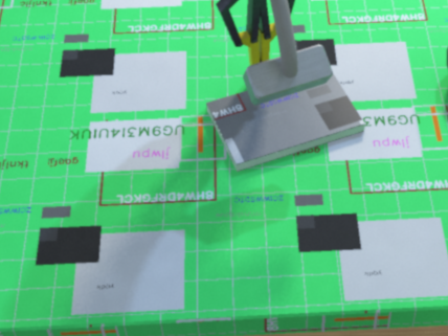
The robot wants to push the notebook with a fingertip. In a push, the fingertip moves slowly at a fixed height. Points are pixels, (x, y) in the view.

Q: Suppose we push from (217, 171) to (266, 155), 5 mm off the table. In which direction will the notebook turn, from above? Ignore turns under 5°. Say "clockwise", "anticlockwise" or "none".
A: anticlockwise
